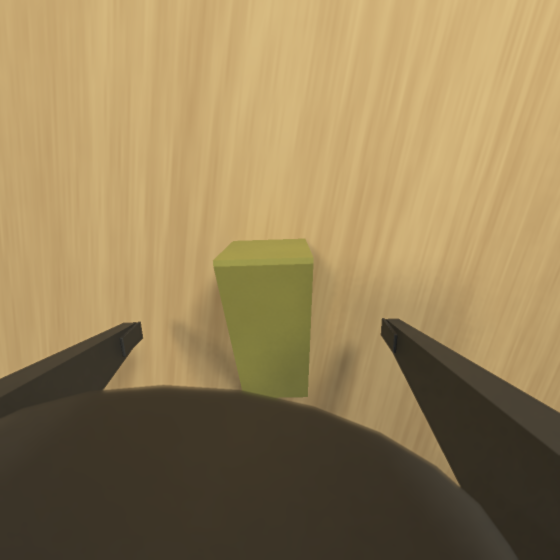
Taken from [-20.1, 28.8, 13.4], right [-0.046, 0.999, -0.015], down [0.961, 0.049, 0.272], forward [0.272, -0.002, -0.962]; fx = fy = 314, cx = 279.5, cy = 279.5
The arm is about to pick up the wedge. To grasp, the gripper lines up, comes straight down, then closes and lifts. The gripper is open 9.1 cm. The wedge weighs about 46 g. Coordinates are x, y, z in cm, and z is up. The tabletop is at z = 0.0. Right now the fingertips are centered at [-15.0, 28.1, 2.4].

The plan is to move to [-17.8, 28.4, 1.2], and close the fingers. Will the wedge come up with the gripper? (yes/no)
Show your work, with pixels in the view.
Open fingertips: [156, 251] and [389, 247]
Their height above the table: 1.2 cm
Way in: clear.
The fingers overlap it by 2.7 cm from their tips.
Width at the pads: 3.0 cm
Once gripped, the pads press on it head-on.
Weight: about 46 g
Center of mass: [270, 310], 2.6 cm horizontally from the middle of where it's gripped
The pads can hold that.
Answer: yes

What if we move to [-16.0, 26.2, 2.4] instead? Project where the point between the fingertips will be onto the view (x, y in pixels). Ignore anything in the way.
[208, 301]
